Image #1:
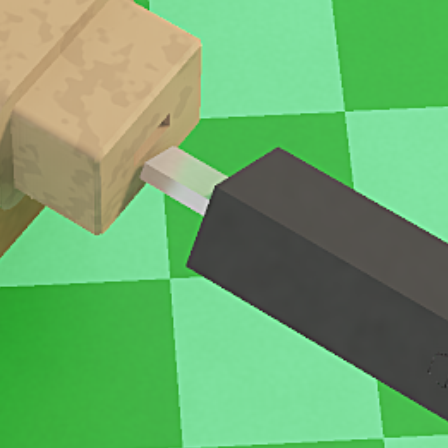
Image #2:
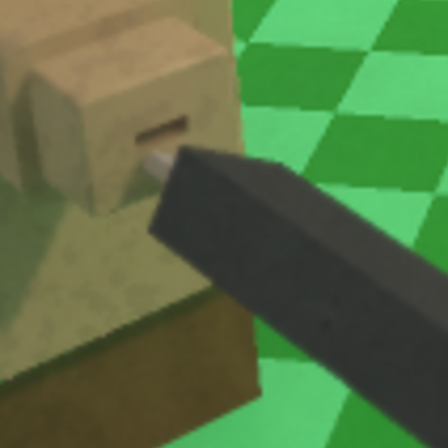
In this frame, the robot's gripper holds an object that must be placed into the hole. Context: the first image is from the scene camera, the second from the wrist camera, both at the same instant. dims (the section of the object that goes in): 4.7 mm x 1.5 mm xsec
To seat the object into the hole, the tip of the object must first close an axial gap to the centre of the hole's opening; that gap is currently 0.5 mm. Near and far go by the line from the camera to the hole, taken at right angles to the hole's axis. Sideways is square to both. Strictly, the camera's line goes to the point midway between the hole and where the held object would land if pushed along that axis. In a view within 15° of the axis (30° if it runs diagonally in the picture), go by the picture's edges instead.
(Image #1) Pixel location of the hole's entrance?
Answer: (151, 140)
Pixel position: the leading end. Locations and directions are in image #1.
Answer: (156, 161)
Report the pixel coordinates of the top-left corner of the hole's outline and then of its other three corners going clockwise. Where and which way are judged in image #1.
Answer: (169, 112), (169, 125), (133, 167), (133, 154)
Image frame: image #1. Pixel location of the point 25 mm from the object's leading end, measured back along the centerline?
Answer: (420, 314)
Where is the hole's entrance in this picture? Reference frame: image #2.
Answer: (162, 133)
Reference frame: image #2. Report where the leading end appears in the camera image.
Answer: (167, 162)
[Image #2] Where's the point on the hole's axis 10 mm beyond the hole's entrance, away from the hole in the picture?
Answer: (227, 179)
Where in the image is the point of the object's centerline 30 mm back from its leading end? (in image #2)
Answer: (381, 315)
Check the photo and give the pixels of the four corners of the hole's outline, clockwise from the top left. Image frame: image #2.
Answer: (134, 134), (187, 114), (189, 132), (137, 153)
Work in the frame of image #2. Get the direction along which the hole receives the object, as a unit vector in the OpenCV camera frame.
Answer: [-0.68, -0.34, 0.65]
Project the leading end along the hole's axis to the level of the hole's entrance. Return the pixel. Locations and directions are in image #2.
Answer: (164, 160)
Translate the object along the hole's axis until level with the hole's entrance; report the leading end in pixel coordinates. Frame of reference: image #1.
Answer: (151, 158)
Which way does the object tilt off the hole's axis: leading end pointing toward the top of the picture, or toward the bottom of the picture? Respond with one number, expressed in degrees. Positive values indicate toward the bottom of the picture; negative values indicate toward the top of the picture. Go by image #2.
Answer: 0.0
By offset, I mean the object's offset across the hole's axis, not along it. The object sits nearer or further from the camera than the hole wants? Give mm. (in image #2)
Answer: Further, 1.9 mm.
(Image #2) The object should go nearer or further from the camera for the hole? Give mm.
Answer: Nearer, 1.9 mm.
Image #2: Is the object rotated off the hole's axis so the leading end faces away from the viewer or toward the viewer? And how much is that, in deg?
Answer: 0.0°
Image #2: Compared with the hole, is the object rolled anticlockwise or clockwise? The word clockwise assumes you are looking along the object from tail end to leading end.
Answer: Clockwise
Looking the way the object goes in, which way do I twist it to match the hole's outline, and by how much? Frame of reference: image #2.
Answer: Counterclockwise, 30.5°
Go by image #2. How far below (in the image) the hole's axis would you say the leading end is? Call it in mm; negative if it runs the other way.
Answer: 1.7
